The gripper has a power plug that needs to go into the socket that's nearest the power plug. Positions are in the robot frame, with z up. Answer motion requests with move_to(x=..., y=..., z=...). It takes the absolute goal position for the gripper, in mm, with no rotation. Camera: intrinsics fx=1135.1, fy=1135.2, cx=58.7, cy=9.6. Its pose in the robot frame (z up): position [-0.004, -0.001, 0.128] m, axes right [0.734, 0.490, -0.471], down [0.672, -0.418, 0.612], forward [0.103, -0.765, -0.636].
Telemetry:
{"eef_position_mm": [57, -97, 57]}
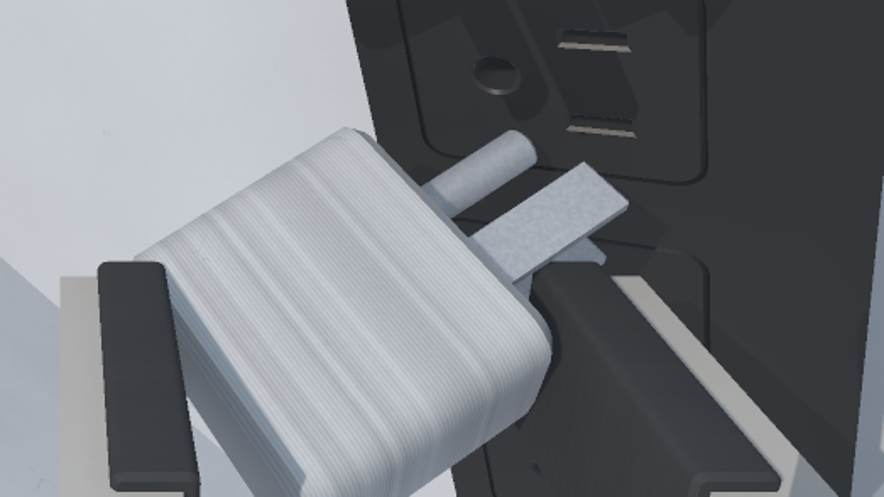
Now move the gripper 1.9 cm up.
move_to(x=57, y=-97, z=76)
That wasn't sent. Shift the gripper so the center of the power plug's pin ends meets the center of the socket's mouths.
move_to(x=48, y=-93, z=51)
